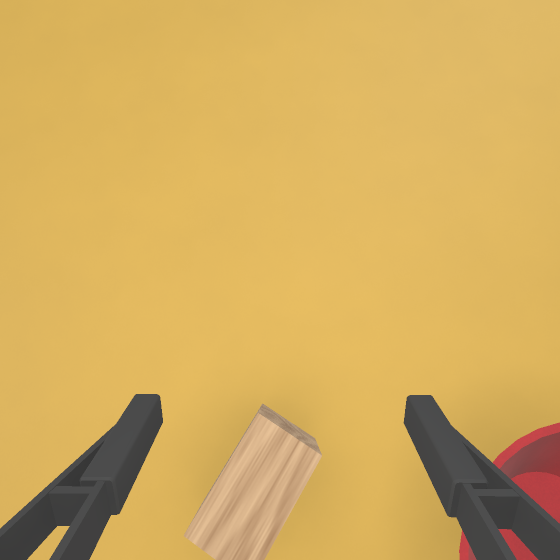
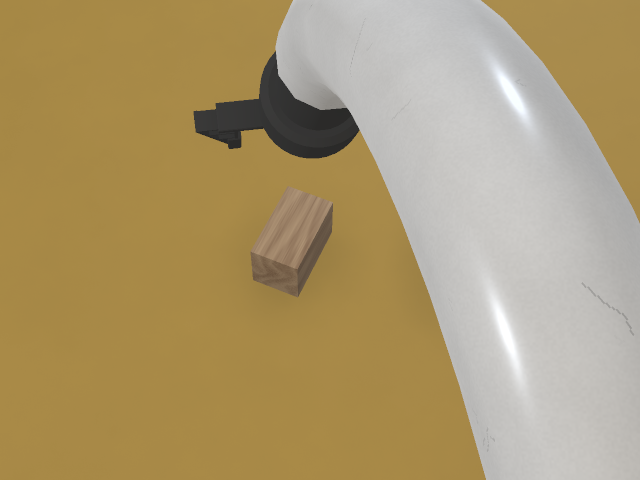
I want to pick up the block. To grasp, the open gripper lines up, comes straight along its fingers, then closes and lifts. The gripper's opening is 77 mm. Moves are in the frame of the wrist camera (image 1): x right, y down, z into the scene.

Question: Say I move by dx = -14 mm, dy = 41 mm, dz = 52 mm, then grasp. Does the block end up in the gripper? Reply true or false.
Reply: true

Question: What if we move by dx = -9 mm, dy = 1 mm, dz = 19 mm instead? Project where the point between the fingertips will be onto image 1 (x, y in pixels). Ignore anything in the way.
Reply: (259, 393)

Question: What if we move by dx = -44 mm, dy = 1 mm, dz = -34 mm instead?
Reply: (85, 470)

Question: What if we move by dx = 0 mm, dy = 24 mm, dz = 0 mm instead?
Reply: (283, 484)

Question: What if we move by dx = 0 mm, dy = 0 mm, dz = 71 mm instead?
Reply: (281, 359)
